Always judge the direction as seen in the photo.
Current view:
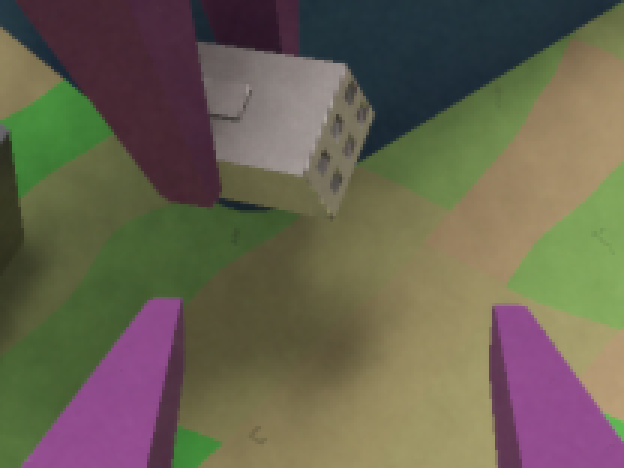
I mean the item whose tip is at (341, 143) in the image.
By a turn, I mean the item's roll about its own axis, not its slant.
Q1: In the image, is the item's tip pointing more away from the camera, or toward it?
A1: toward

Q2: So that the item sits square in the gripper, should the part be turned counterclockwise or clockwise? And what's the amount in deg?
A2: clockwise, 24.4 degrees

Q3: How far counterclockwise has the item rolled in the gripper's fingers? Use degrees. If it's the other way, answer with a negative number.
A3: 24.4
